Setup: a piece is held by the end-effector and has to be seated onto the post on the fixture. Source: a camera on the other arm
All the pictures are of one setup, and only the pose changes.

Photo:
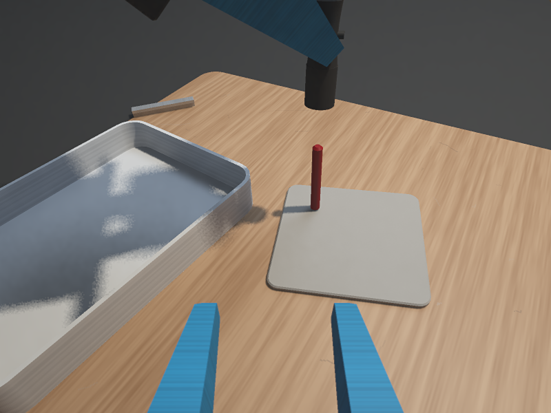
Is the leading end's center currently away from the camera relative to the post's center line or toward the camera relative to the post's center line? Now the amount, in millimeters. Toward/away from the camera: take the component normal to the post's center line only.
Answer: 0.0 mm

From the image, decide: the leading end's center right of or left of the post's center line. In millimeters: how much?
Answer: Left, 0.1 mm

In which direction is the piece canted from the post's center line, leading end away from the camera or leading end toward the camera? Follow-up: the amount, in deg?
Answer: Toward, 7°

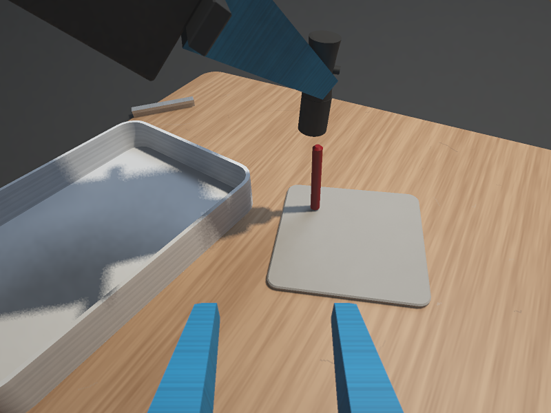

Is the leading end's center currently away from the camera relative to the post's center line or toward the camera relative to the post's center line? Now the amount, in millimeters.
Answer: Toward, 1.1 mm

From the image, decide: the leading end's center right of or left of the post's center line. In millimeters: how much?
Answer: Left, 3.3 mm

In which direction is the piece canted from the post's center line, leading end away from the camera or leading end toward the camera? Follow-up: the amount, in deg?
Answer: 0°

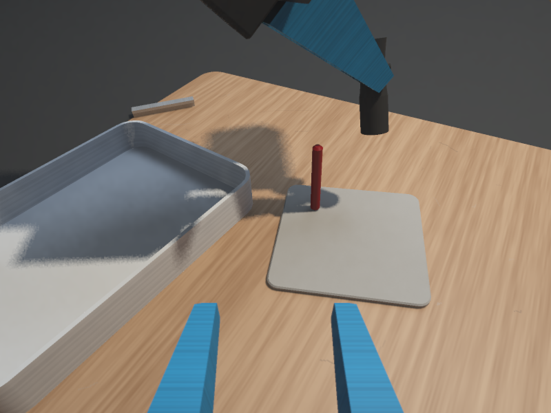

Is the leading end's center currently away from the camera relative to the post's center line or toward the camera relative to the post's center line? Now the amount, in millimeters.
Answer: Away, 13.5 mm

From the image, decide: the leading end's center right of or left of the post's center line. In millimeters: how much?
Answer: Right, 30.3 mm

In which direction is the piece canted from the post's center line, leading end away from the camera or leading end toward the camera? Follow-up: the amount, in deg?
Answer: Toward, 20°

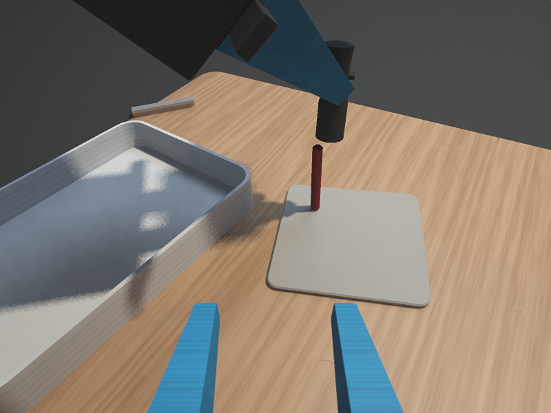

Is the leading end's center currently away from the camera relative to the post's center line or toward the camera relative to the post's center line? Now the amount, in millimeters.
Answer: Away, 2.2 mm

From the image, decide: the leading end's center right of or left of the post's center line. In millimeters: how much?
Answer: Right, 6.1 mm

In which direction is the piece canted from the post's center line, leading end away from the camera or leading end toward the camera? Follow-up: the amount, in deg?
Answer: Toward, 8°

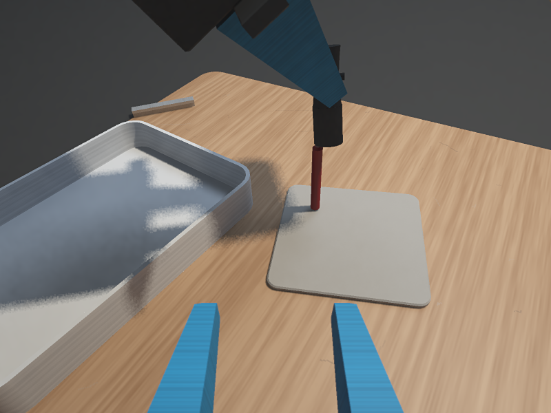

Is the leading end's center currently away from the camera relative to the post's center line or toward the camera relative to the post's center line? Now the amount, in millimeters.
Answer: Toward, 4.2 mm

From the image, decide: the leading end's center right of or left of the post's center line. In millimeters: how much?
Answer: Right, 5.7 mm

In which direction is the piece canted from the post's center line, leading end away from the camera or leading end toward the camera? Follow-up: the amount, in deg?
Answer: Toward, 17°

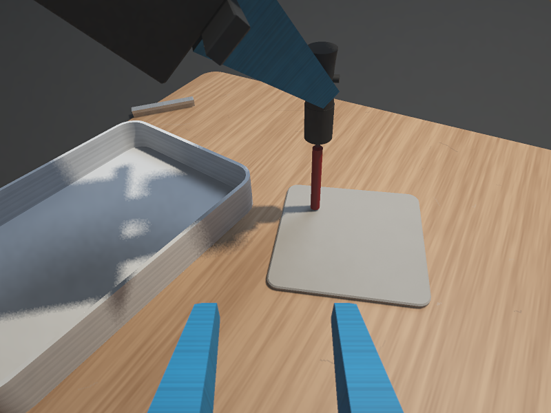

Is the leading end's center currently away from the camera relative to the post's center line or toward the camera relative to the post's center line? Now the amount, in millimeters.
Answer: 0.0 mm

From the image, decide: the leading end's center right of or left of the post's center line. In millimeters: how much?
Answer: 0.0 mm

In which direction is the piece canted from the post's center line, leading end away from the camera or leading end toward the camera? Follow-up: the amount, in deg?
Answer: 0°

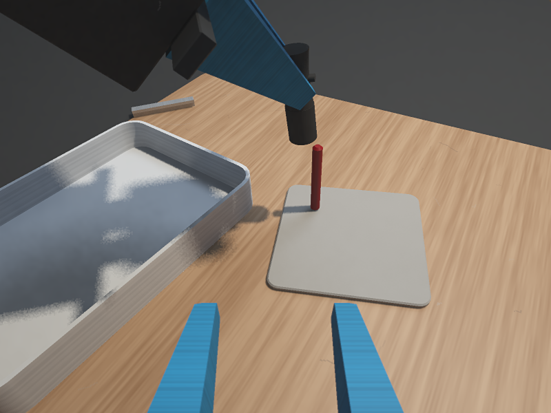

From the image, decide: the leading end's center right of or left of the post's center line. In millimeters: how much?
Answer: Left, 8.1 mm

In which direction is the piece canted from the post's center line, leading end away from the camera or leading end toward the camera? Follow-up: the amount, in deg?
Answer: Toward, 1°

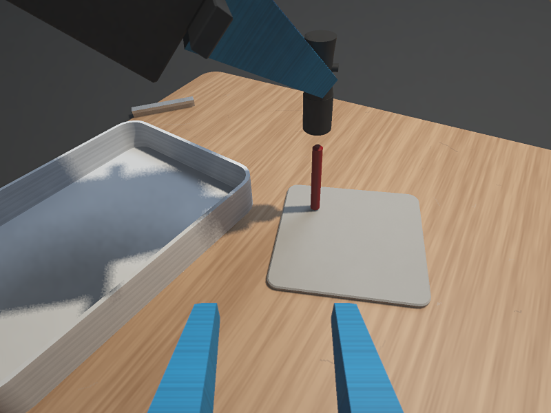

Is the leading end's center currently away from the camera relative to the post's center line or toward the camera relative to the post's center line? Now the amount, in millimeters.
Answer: Away, 1.1 mm

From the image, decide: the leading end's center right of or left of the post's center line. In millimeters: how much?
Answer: Left, 0.8 mm

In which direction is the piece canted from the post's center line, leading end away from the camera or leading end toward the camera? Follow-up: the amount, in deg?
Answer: 0°
